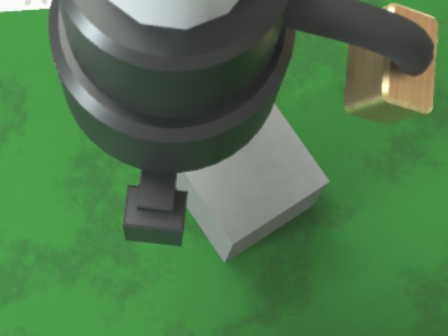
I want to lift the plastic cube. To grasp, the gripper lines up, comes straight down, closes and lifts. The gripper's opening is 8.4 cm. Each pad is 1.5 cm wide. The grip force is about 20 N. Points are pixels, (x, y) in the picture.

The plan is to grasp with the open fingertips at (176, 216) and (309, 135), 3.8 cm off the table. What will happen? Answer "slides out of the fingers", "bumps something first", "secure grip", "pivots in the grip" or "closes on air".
secure grip
